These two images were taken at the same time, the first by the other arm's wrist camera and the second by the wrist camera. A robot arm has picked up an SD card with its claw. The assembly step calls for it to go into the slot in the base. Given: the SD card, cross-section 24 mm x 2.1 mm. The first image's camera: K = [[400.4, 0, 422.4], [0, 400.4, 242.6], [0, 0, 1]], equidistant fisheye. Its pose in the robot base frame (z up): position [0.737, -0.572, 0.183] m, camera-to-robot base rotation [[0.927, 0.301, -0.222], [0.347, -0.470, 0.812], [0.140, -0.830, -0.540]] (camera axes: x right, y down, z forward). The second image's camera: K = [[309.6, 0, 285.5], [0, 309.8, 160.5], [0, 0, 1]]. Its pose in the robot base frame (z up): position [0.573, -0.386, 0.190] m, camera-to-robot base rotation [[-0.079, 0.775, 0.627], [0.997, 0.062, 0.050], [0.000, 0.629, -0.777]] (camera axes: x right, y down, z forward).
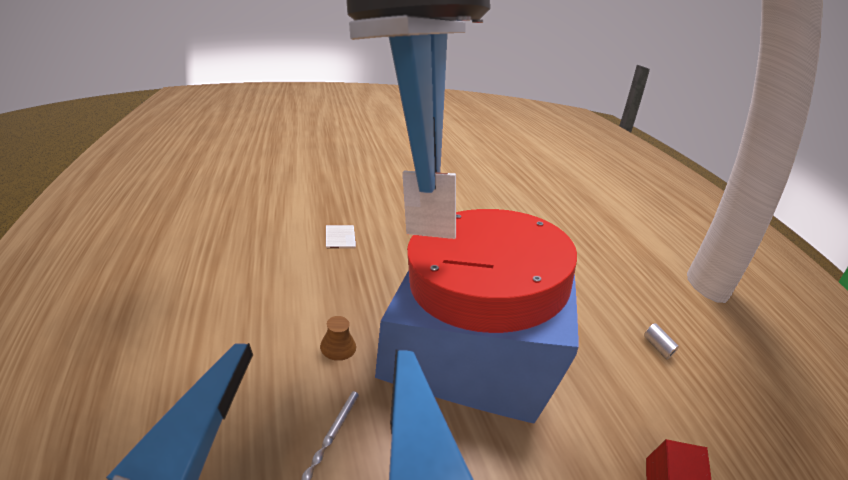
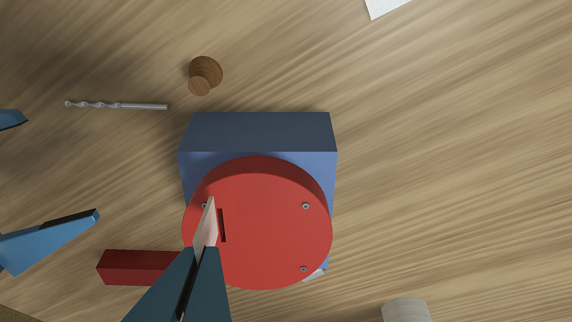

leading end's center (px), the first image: [431, 235]
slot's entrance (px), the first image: [468, 264]
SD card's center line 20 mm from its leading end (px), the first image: [429, 197]
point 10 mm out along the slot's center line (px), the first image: [468, 246]
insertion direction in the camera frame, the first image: [0.05, 0.87, 0.50]
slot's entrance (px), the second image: [221, 225]
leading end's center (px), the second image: [214, 215]
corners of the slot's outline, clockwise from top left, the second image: [216, 208], [222, 208], [226, 242], [221, 242]
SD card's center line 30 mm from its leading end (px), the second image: [199, 259]
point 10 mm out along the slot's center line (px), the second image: [218, 237]
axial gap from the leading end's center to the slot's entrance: 13.5 mm
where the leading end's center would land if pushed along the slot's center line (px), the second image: [219, 200]
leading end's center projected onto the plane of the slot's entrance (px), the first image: [432, 259]
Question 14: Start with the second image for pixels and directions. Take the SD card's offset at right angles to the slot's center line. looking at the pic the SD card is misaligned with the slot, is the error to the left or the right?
to the left
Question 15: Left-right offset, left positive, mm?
5.5 mm
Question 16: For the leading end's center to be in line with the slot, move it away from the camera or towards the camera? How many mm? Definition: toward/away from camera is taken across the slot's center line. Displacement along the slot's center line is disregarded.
away, 17.3 mm
